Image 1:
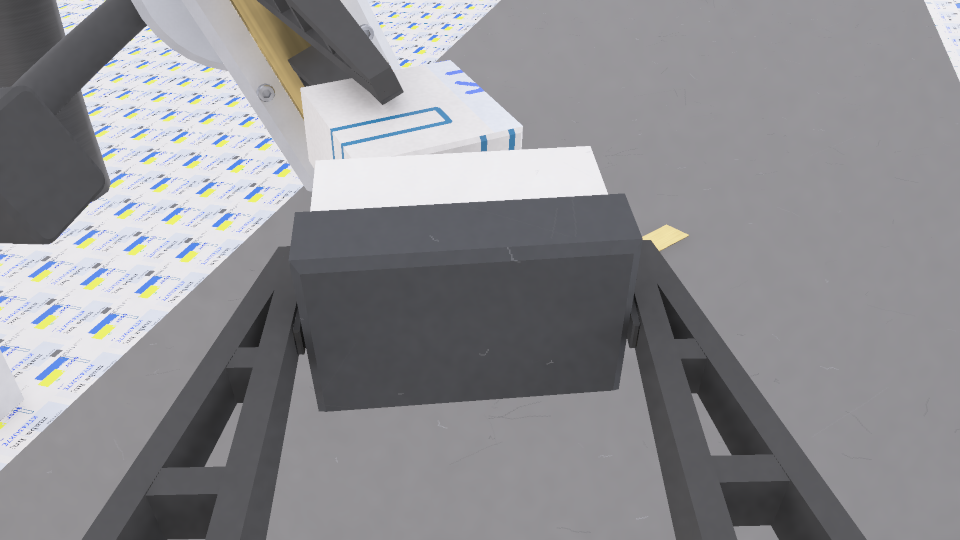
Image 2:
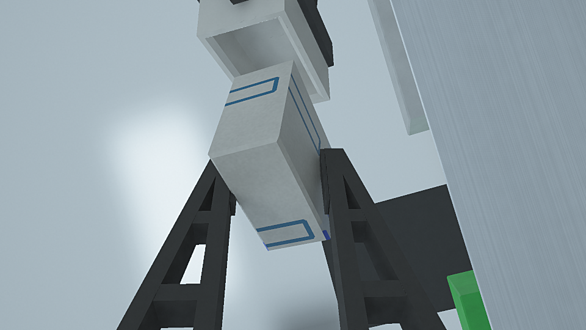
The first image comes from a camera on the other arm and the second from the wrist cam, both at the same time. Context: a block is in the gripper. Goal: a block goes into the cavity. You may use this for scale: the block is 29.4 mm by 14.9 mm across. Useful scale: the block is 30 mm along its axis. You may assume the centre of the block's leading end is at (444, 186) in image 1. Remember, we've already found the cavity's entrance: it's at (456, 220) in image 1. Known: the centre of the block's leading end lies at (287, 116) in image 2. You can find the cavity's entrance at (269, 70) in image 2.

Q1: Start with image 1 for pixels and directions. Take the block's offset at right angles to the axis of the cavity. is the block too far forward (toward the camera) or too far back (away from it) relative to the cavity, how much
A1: too far back, 5.2 mm
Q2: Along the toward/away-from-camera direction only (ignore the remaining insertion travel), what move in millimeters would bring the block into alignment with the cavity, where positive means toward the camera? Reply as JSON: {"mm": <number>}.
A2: {"mm": 5.2}
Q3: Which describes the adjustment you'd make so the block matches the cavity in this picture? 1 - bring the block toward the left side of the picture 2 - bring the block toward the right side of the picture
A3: 2
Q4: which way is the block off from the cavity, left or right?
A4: left
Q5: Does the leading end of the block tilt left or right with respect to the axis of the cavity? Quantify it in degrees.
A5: 22° right
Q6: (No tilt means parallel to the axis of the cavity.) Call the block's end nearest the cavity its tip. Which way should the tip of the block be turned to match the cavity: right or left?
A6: Left
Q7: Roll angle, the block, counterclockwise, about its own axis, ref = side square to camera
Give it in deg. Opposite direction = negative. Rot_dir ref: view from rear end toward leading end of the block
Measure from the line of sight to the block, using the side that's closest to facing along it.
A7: 33
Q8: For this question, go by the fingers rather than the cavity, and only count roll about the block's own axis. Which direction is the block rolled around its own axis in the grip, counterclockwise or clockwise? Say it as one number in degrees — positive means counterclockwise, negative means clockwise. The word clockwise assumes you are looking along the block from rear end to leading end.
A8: 22
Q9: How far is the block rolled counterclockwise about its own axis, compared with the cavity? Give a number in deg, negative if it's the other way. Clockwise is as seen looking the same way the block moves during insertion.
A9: 2
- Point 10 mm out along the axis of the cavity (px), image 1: (451, 182)
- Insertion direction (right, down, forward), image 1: [0.09, 0.64, -0.76]
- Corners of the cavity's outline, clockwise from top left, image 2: (212, 40), (277, 21), (318, 96), (262, 109)
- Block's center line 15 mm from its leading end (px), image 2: (280, 155)
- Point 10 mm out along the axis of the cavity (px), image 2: (269, 101)
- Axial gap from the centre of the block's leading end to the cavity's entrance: 16.8 mm
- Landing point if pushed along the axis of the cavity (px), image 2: (286, 64)
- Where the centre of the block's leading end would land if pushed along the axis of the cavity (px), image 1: (451, 249)
